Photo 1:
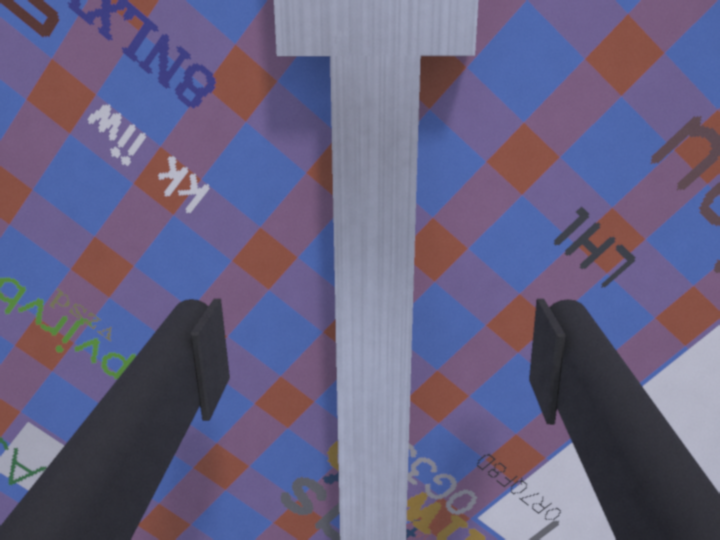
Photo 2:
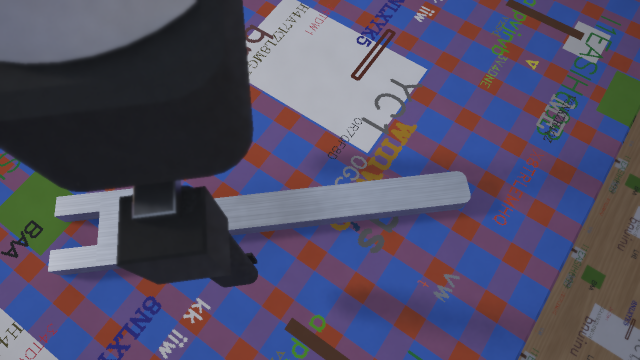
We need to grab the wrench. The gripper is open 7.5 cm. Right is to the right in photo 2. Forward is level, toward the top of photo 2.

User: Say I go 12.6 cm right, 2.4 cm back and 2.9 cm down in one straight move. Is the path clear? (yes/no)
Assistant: no
